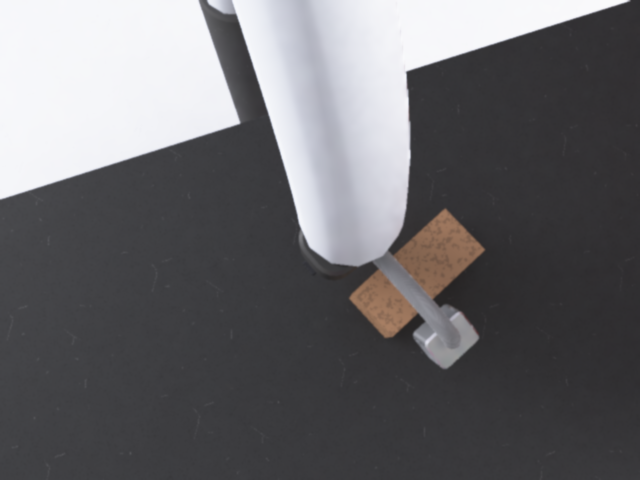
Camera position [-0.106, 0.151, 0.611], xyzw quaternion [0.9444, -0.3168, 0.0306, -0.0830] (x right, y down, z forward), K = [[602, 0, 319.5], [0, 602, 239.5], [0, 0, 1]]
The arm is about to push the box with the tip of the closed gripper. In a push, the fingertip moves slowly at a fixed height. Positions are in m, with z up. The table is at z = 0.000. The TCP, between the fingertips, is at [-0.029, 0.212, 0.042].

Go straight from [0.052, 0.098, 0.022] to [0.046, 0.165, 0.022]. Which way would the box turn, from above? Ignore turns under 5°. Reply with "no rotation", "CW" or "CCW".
CCW
